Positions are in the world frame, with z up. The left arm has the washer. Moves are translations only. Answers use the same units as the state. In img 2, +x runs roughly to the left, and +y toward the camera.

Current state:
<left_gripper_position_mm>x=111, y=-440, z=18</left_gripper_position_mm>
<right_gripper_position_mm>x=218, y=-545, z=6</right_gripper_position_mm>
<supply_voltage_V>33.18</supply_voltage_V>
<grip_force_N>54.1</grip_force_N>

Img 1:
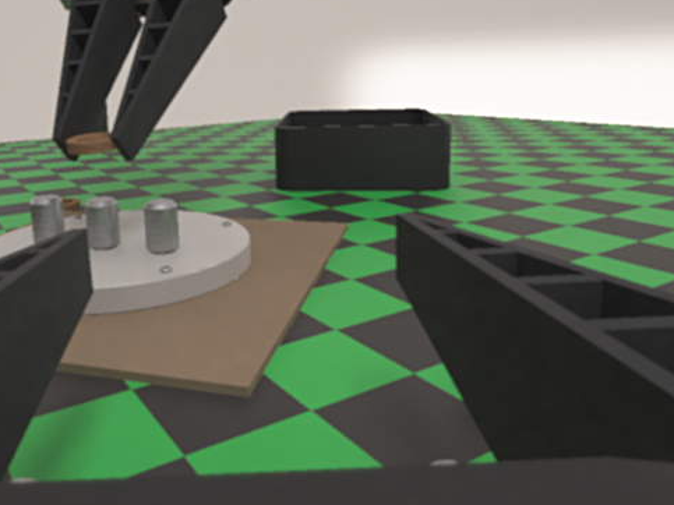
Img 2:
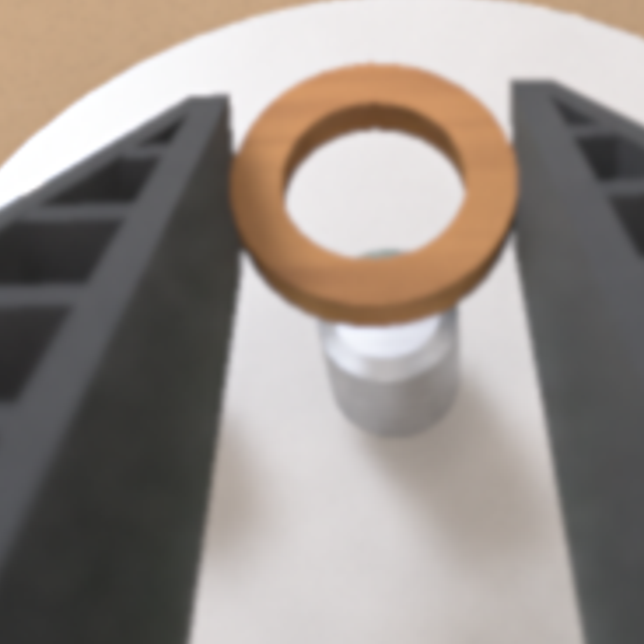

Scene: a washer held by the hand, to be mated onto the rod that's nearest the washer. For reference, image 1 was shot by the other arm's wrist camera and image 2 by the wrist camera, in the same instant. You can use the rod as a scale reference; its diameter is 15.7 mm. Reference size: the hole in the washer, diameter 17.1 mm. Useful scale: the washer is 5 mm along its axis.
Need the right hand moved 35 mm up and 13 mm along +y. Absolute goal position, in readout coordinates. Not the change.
x=218, y=-532, z=41
